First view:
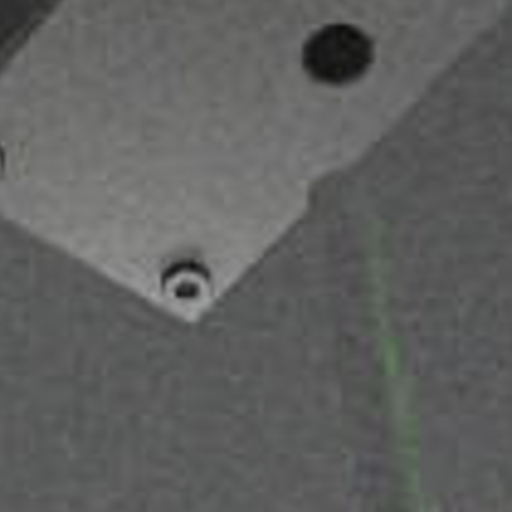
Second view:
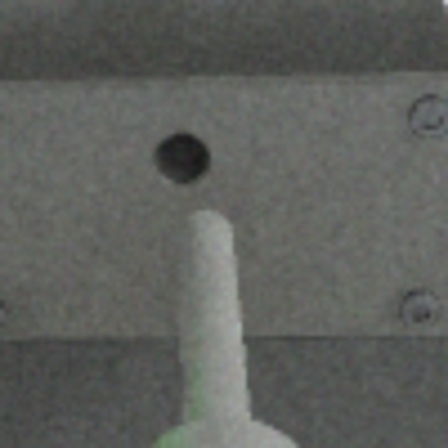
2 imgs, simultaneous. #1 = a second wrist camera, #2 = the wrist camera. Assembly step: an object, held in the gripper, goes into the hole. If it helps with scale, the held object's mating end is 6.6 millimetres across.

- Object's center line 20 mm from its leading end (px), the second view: (210, 312)
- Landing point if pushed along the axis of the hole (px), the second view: (202, 164)
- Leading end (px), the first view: (340, 197)
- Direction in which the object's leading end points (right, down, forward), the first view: [-0.05, -0.67, 0.74]
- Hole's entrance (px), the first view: (338, 55)
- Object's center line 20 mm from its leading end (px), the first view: (364, 332)
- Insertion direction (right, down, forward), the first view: [-0.06, -0.66, 0.75]
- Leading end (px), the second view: (204, 235)
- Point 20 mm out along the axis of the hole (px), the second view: (182, 223)

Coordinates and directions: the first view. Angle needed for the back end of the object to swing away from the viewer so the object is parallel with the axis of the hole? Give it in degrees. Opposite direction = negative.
0
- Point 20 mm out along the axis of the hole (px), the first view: (362, 170)
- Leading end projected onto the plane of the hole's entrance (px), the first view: (315, 70)
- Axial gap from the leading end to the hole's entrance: 22 mm
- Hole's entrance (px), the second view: (181, 160)

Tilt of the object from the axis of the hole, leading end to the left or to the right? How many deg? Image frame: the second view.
1° left
